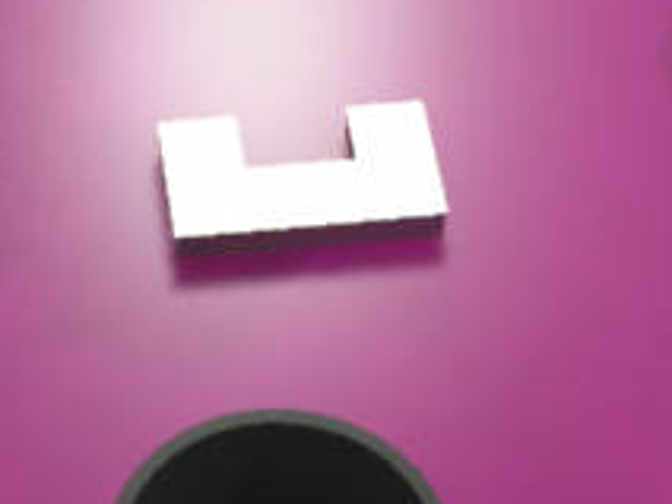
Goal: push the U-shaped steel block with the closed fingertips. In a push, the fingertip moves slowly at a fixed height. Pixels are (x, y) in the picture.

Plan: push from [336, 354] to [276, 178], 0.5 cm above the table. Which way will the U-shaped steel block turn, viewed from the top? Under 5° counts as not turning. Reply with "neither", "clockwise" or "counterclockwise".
clockwise
